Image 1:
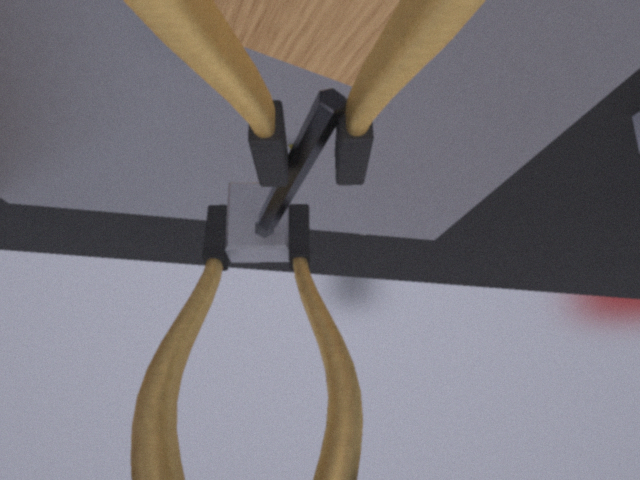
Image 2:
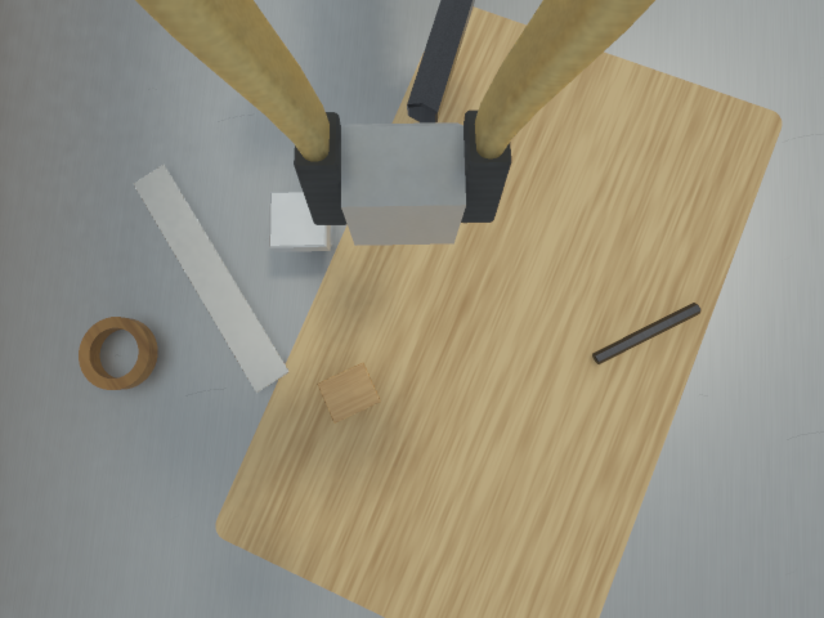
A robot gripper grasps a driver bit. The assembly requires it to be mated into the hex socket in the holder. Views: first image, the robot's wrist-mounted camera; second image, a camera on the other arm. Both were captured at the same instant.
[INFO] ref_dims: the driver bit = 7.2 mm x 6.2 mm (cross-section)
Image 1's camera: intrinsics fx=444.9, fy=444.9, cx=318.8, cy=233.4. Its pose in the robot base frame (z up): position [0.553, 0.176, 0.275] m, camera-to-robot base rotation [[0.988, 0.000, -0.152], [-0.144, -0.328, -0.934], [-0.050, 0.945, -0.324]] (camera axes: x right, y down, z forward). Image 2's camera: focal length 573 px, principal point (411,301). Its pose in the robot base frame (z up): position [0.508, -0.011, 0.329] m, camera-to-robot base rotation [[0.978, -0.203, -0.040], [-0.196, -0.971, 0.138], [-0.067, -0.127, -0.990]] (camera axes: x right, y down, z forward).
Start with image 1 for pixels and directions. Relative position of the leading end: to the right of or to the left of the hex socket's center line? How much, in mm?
1.3 mm right
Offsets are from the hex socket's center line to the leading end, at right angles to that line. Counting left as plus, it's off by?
-1.3 mm
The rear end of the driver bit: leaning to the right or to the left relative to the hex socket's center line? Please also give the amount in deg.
18° right
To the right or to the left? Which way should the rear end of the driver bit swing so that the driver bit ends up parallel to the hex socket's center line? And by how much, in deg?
18° left
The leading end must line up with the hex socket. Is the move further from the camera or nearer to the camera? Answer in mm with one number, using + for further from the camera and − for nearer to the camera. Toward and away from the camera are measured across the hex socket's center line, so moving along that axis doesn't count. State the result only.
-0.1
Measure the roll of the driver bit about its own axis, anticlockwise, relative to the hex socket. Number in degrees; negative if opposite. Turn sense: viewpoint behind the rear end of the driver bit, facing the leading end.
-2
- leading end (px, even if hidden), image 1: (266,221)
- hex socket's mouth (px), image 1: (264,228)
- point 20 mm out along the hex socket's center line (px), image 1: (259,204)
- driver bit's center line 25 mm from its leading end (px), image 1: (286,186)
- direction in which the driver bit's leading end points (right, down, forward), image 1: [-0.33, 0.39, 0.86]
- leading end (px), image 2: (421,115)
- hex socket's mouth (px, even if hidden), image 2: (416,138)
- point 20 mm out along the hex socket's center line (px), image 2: (413,44)
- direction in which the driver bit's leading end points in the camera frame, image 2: [-0.28, 0.94, -0.21]
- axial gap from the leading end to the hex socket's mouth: 5.0 mm
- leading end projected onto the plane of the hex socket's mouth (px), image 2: (422,139)
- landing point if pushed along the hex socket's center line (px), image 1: (268,227)
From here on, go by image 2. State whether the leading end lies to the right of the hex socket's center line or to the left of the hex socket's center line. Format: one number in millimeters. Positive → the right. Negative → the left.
1.2
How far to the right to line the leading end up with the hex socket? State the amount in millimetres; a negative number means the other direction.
-1.2
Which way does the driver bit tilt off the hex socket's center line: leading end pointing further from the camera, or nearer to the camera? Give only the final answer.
nearer
